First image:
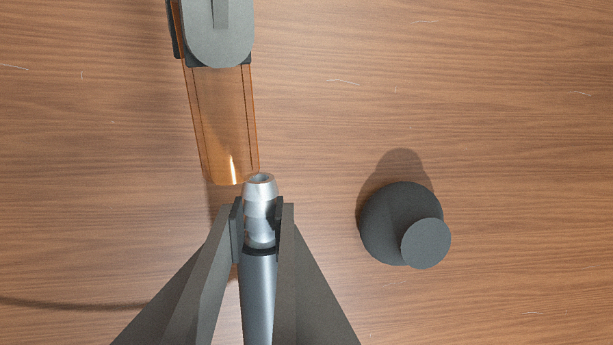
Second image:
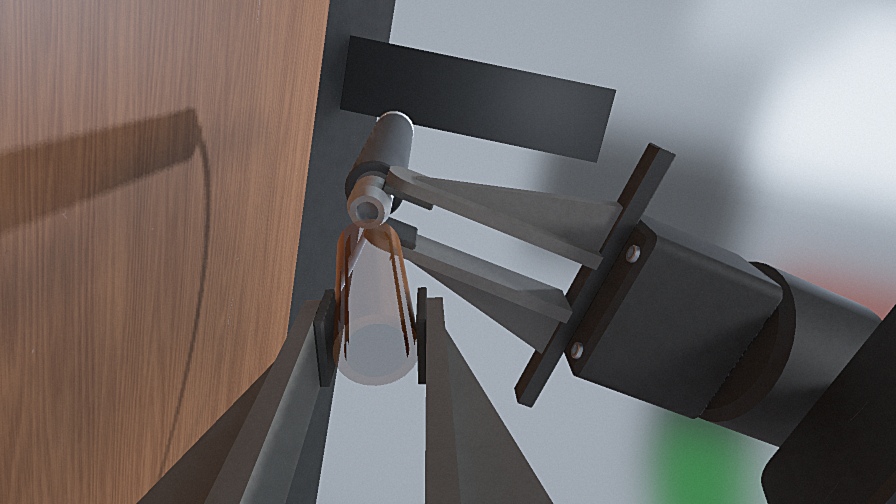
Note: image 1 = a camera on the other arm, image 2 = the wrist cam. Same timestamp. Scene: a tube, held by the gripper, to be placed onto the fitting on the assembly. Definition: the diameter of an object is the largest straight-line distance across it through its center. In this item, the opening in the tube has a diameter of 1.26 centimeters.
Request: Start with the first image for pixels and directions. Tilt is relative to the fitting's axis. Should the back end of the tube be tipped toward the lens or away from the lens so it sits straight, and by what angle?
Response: Away from the lens, 8°

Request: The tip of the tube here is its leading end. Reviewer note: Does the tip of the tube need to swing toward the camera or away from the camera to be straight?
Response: The tip needs to swing 8° toward the camera.

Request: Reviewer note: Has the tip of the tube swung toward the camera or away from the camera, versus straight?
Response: The tip has swung 8° away from the camera.

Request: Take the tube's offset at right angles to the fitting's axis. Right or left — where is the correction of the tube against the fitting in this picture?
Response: Right

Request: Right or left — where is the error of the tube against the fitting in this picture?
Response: Left

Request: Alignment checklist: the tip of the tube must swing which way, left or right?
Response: left

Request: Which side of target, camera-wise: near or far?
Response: Near.

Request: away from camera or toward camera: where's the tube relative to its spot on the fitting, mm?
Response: toward camera, 2.6 mm
